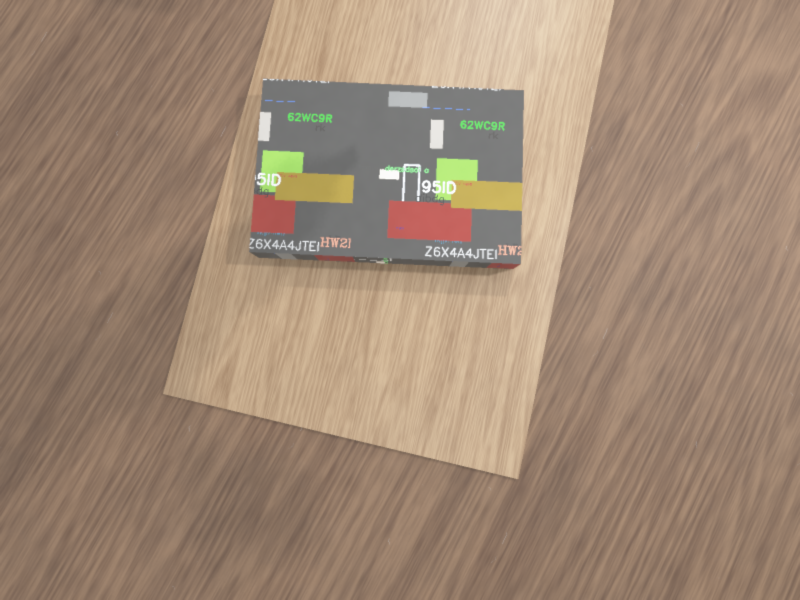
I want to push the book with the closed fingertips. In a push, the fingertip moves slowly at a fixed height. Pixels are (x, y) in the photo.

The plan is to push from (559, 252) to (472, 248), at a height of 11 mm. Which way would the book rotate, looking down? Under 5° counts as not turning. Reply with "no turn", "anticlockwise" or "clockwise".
clockwise
